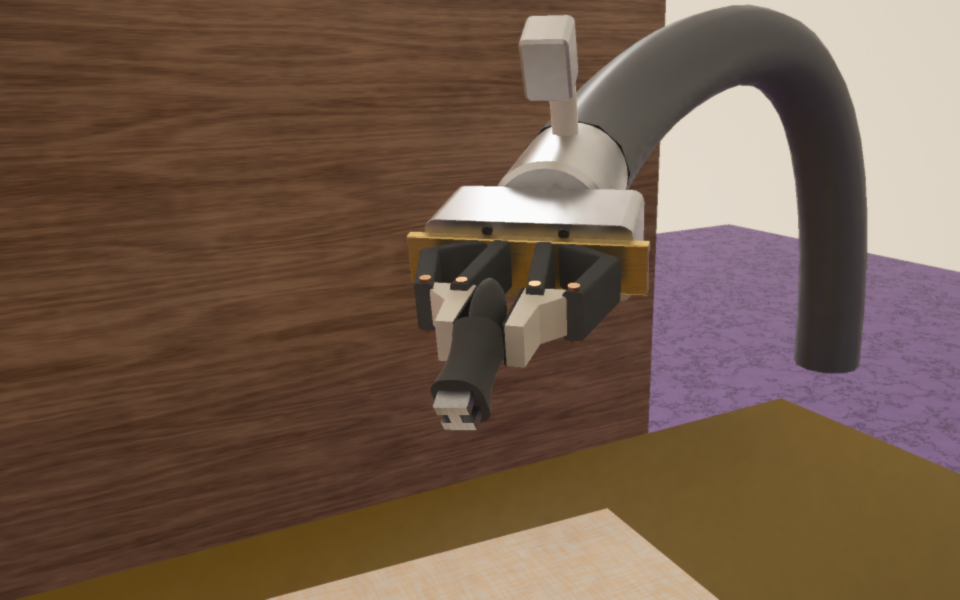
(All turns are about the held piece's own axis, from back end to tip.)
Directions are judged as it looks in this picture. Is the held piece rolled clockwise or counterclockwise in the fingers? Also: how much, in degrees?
8° counterclockwise
